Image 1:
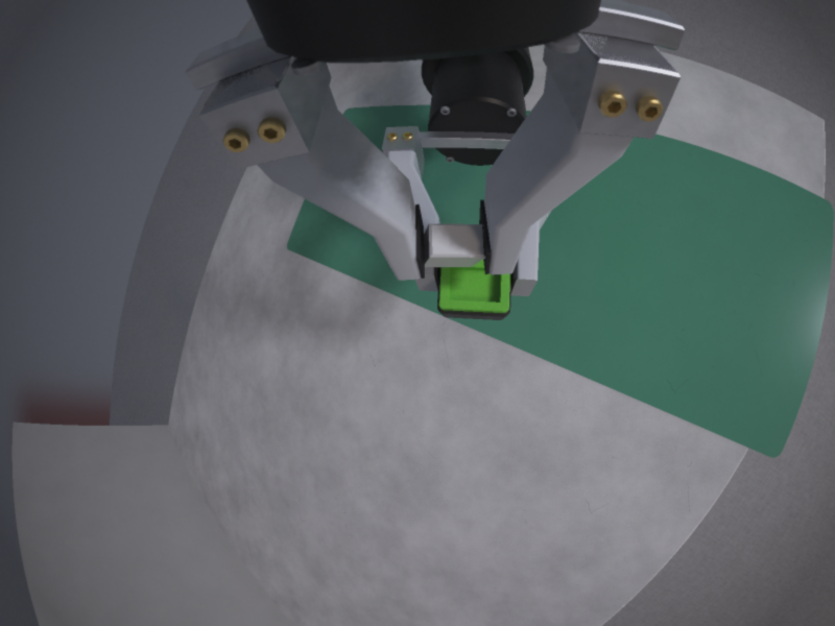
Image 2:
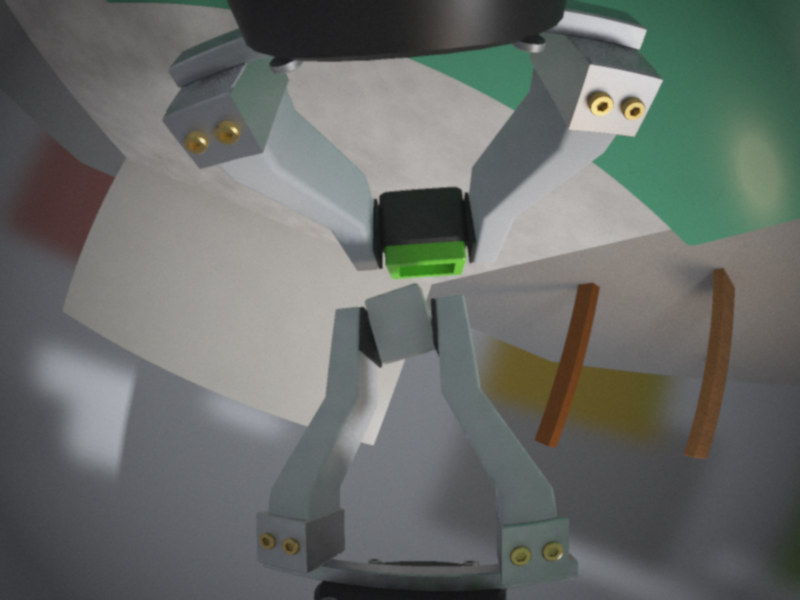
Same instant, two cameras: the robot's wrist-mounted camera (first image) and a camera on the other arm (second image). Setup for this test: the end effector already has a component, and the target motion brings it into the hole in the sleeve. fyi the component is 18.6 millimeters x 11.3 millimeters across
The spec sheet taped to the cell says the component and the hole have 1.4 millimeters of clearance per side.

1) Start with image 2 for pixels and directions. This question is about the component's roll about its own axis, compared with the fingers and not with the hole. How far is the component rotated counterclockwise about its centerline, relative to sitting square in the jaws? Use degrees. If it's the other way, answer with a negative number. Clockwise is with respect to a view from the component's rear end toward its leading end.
-1.7
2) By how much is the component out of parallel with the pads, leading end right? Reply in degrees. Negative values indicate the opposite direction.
-11.7
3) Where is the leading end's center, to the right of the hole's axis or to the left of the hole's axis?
left
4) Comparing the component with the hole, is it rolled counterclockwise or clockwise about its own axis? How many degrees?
counterclockwise, 5.1 degrees
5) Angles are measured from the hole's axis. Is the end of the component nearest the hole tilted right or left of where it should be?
left
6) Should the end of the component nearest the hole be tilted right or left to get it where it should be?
right
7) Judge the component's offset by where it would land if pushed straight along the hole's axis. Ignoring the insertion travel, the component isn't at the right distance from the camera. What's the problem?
It's too close to the camera.
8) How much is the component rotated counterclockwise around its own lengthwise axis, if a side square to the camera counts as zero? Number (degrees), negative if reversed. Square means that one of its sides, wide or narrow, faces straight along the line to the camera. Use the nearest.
8.5
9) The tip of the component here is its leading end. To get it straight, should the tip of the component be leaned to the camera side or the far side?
Lean it 2.4° to the far side.
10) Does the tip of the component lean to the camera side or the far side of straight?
It leans to the camera side, by 2.4°.
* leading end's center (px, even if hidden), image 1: [446, 253]
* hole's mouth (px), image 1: [475, 284]
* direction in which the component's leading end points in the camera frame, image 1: [-0.09, 0.04, 1.00]
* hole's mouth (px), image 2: [426, 270]
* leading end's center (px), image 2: [393, 292]
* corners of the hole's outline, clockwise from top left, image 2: [395, 267], [456, 262], [453, 273], [399, 277]
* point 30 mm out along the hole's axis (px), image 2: [431, 351]
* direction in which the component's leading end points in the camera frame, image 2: [-0.29, -0.94, 0.17]
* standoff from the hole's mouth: 9.9 mm
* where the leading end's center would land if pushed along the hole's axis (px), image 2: [392, 264]
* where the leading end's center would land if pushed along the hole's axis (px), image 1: [447, 259]
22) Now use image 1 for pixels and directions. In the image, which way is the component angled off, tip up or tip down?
Tip up
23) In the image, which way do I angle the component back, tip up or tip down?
Tip down
